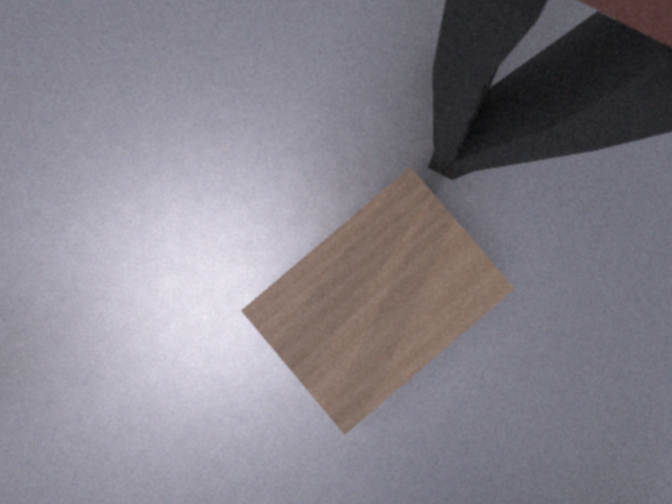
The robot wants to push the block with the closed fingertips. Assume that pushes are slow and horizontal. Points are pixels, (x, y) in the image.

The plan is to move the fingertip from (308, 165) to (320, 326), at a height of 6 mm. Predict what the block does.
It slides, and turns counterclockwise by about 25° (seen from above).
